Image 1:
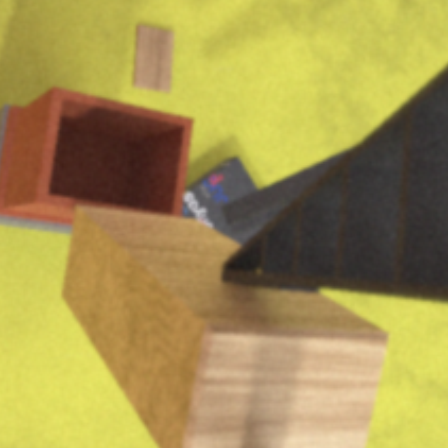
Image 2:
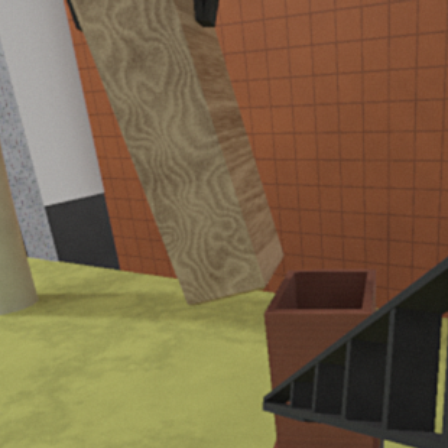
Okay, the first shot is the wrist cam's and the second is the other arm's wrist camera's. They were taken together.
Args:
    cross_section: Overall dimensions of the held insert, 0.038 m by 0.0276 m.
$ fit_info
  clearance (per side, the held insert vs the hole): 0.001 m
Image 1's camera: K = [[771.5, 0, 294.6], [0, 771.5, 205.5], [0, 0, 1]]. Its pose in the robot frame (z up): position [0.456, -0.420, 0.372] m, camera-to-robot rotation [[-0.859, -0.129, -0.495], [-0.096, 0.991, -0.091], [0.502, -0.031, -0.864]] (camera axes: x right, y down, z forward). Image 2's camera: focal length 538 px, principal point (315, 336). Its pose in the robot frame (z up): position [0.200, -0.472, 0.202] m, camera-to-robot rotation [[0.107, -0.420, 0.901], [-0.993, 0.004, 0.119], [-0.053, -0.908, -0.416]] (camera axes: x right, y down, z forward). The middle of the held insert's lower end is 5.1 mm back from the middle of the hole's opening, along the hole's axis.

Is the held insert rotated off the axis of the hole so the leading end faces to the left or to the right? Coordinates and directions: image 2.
right
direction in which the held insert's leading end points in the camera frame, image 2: [0.27, 0.90, 0.36]
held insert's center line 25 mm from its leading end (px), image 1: (153, 276)
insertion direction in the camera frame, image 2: [0.05, 0.91, 0.42]
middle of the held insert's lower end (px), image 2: (240, 281)
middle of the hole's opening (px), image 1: (119, 158)
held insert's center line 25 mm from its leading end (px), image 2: (217, 214)
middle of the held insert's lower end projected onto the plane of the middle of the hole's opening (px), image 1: (124, 255)
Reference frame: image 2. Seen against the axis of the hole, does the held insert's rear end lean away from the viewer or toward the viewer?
away
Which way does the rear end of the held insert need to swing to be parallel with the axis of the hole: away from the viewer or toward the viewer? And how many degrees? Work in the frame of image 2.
4° toward
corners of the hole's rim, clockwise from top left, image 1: (62, 98), (184, 125), (172, 214), (47, 194)
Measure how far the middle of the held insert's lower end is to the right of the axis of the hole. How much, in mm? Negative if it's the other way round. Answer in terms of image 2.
-30.4
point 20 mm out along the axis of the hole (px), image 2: (322, 235)
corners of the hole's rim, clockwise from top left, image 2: (294, 272), (367, 271), (362, 309), (274, 308)
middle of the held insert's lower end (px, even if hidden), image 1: (130, 255)
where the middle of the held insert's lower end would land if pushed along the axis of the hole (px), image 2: (241, 294)
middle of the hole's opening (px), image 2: (324, 288)
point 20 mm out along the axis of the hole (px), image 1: (140, 152)
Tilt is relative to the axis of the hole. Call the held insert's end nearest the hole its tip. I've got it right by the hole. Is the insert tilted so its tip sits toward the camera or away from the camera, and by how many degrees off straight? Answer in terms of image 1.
Tip away from the camera, 4°
